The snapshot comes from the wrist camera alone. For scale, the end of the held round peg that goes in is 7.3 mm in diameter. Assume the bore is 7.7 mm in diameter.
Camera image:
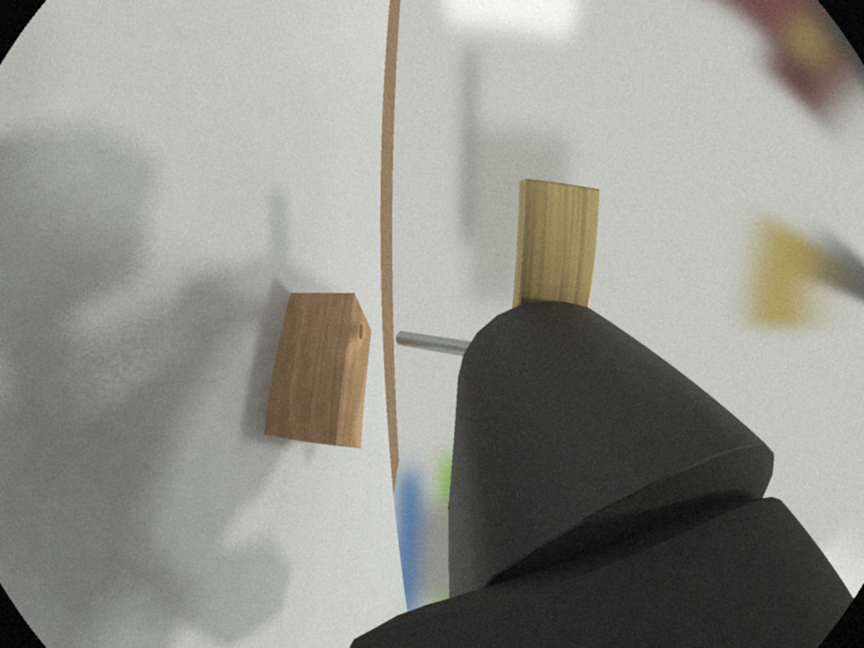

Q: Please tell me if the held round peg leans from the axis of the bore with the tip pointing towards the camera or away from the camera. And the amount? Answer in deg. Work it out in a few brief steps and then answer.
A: If it were straight, the held round peg would be seen about 83° from end-on
It's seen about 64° from end-on
Its rear end leans 83 - 64 = 19° towards the camera, so its tip points away from the camera
Final answer: 19 degrees away
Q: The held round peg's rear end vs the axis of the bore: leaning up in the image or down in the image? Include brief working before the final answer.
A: Tip at (398, 337)
30 mm back along its center line: (456, 347)
If it were straight, that would be at (459, 339)
The difference has a component of 7.3 px down in the image
At about 2.1 px/mm, that's 7.3 / 2.1 = 3.5 mm
Its rear end leans asin(3.5 / 30) = 7° that way, so its tip points up in the image
Final answer: Down
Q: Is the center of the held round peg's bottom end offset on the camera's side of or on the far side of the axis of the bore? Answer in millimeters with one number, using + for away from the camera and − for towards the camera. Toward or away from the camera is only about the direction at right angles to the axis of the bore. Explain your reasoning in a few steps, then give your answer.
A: Tip at (398, 337), bore at (361, 331)
Gap along the axis ≈ 18.8 mm
Pushed straight in, it lands at (361, 336)
Its miss has a component of 0.5 px away from the camera
Scale that way ≈ 0.48 px/mm
Offset = 0.5 / 0.48 = 1.0 mm
Final answer: 1.0
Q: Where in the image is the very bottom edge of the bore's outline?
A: (360, 339)
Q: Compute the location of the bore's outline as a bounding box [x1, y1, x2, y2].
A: [359, 324, 362, 339]
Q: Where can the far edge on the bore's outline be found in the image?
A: (362, 331)
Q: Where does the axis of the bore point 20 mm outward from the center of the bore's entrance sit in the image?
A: (400, 332)
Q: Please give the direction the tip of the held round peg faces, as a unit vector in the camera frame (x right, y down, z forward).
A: [-0.93, -0.13, 0.35]
